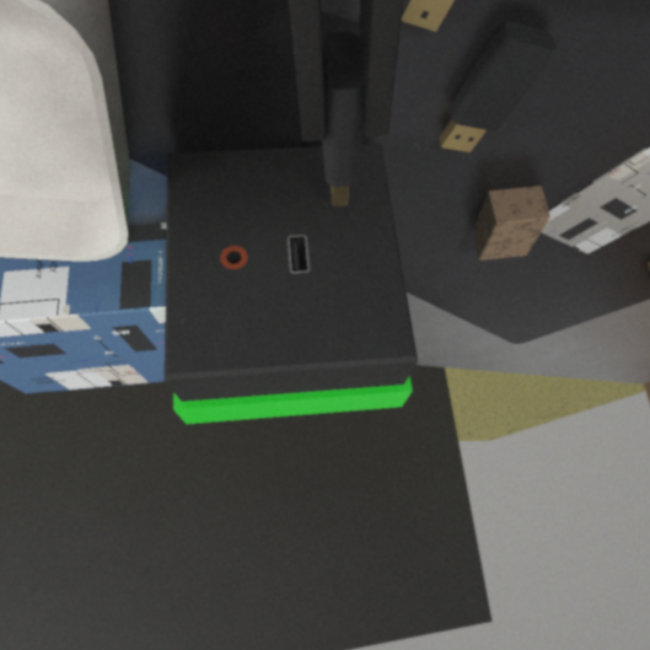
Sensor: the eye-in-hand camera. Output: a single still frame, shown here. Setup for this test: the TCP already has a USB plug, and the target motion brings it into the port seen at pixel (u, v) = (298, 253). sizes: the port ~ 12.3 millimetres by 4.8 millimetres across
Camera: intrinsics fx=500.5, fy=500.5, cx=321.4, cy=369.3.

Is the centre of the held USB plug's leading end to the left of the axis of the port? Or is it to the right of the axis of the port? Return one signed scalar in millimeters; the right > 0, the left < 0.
11.1
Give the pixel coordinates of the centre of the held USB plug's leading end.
(338, 189)
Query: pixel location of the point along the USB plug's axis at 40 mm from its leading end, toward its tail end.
(343, 66)
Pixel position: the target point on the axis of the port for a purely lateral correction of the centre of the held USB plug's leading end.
(298, 226)
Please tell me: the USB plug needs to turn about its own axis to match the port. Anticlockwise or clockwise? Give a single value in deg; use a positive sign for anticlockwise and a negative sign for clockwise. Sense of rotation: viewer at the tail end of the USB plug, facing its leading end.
2
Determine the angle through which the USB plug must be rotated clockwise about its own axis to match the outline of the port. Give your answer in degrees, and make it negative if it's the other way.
-2
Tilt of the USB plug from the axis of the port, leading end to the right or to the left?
right
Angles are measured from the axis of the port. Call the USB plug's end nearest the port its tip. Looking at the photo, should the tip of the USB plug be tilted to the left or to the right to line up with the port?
To the left.
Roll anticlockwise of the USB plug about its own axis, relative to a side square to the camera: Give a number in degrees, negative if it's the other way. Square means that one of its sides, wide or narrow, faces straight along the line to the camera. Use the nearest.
6
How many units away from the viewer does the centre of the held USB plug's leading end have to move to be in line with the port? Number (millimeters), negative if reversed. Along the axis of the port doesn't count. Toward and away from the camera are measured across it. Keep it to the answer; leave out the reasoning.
-13.9
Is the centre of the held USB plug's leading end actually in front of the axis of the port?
no
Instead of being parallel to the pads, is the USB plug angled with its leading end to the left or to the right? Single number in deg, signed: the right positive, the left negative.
-2
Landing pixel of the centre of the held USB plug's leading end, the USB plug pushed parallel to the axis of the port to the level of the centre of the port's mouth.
(335, 218)
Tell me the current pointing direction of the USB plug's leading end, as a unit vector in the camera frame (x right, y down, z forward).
[0.00, 0.33, 0.94]
